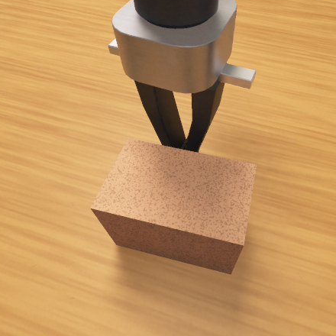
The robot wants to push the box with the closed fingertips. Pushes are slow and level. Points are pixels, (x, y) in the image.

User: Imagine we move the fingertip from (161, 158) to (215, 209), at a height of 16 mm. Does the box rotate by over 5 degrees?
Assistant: Yes.
